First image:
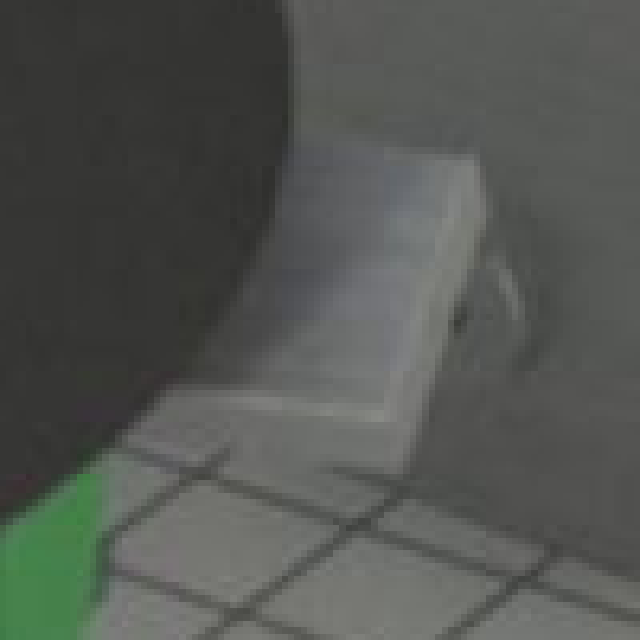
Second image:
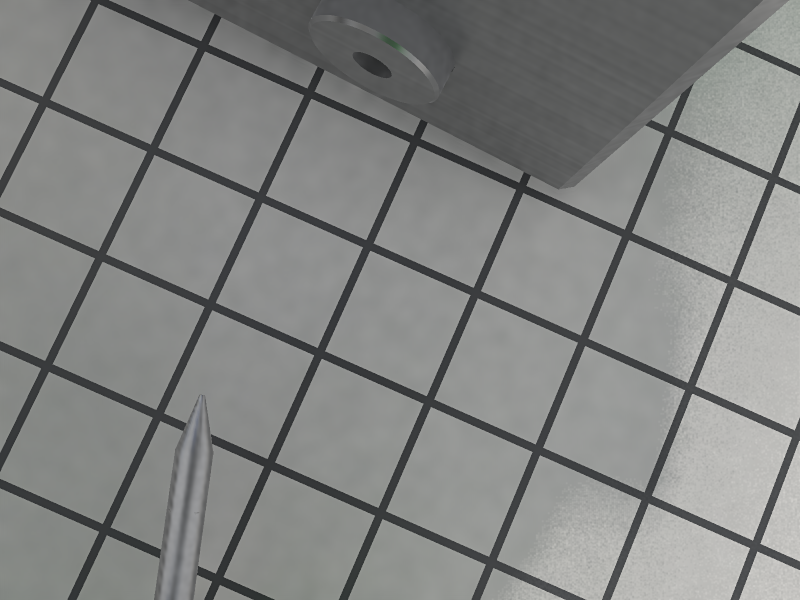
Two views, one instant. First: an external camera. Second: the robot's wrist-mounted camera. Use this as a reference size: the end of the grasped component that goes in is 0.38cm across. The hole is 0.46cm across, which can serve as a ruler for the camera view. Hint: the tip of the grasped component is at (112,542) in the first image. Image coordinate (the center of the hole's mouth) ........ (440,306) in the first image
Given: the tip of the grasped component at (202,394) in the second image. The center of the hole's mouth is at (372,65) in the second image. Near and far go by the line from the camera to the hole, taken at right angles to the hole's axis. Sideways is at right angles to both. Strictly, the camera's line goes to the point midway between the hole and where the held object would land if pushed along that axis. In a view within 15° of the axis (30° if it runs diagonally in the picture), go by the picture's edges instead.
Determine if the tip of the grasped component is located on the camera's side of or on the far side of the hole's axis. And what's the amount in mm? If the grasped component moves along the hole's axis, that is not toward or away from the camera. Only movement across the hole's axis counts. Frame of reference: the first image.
far side, 1.4 mm
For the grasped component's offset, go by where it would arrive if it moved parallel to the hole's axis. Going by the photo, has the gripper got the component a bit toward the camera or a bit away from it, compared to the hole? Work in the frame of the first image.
A bit away from the camera, 1.4 mm.
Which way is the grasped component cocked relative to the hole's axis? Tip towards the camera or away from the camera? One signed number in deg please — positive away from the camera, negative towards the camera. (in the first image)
16
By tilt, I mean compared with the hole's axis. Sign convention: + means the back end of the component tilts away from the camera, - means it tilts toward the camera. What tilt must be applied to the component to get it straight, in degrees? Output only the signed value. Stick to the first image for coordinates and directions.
+16
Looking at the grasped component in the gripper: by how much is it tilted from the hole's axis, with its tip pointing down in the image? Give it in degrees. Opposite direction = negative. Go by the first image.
-13
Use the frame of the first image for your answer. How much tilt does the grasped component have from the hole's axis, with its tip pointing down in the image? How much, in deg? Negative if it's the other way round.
-13
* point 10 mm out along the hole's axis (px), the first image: (357,358)
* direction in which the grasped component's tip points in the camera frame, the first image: [0.31, -0.47, 0.83]
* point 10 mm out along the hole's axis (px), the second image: (328,148)
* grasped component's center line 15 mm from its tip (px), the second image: (181,544)
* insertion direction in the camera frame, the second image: [0.45, -0.89, 0.10]
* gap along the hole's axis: 38.4 mm
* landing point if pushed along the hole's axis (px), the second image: (372,74)
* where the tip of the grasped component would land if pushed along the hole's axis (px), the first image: (441,333)
